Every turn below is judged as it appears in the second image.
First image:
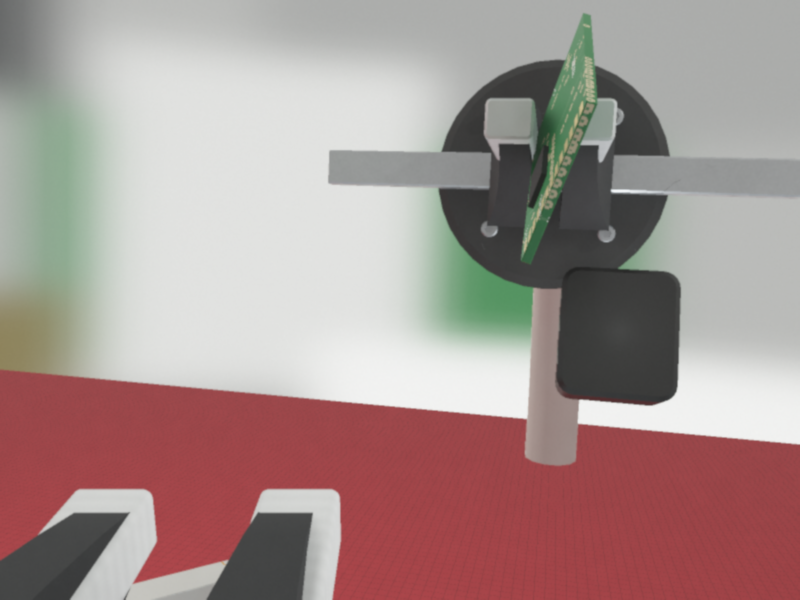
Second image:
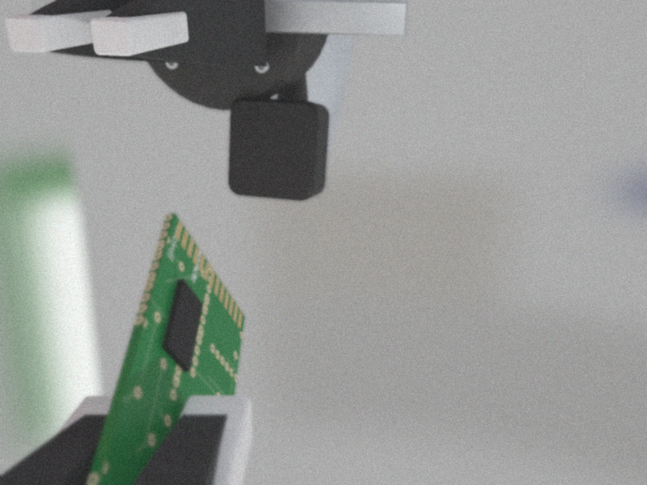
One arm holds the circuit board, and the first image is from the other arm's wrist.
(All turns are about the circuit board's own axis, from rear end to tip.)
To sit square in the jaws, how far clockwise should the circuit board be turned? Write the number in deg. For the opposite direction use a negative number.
17
